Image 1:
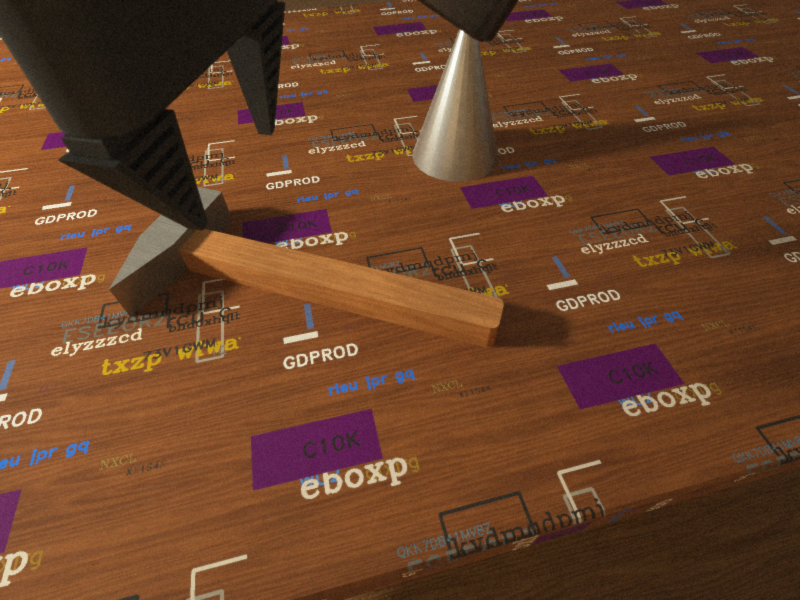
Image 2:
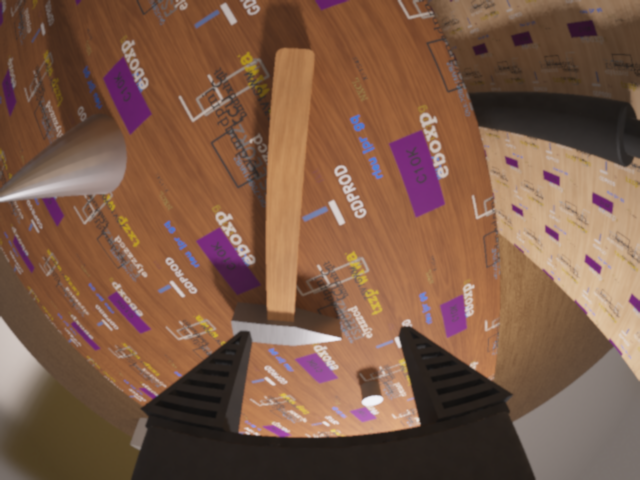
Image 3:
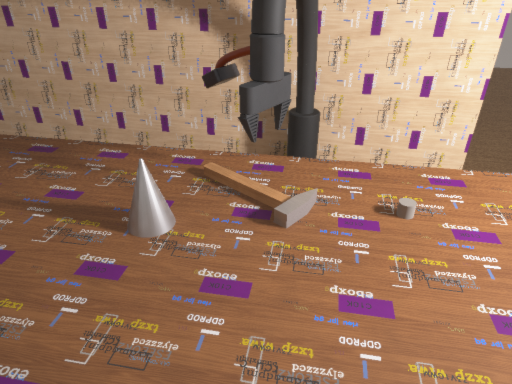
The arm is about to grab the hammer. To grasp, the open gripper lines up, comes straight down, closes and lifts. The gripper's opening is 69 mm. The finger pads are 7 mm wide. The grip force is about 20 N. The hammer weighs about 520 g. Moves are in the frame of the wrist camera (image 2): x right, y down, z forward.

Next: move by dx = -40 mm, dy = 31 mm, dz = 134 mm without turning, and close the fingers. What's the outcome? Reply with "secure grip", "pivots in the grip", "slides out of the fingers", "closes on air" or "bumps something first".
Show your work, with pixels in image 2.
Open fingertips: [248, 315] and [317, 315]
Their height above the table: 4 mm
Way in: a finger hits the hammer at [243, 328].
Answer: bumps something first

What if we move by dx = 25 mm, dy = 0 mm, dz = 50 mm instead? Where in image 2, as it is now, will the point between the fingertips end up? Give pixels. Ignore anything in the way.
[362, 307]

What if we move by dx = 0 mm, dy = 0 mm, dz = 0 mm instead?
[326, 335]
